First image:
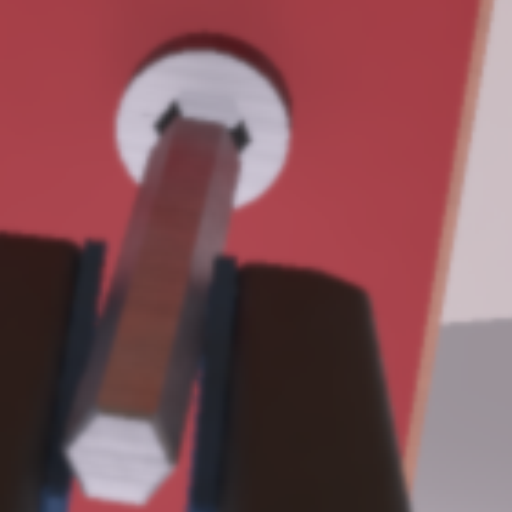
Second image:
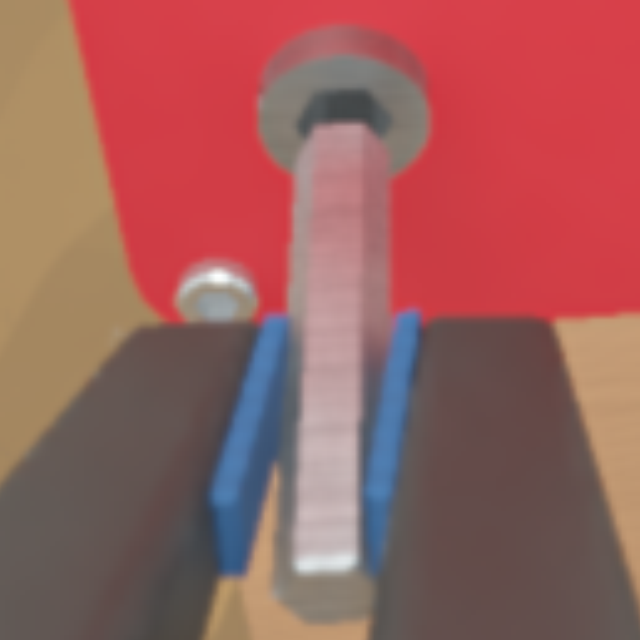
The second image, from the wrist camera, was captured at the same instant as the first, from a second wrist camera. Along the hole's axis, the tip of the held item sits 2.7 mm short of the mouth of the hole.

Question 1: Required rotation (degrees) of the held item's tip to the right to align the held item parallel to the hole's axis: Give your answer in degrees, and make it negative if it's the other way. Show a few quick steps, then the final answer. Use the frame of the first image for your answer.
Tip at [196, 153]
30 mm back along its center line: [123, 441]
If it were straight, that would be at [119, 441]
The difference has a component of 4.0 px to the right
At about 21.32 px/mm, that's 4.0 / 21.32 = 0.2 mm
Its rear end leans asin(0.2 / 30) = 0° that way
Answer: 0
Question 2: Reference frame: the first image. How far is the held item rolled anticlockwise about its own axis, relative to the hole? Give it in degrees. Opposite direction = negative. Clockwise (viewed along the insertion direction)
0
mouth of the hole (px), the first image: [202, 132]
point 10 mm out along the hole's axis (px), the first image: [181, 211]
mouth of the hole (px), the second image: [344, 123]
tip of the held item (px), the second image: [343, 152]
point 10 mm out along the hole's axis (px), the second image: [342, 236]
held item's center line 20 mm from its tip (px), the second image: [336, 407]
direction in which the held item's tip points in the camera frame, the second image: [-0.08, -0.59, 0.80]
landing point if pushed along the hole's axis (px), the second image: [344, 123]
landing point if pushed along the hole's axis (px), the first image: [202, 133]
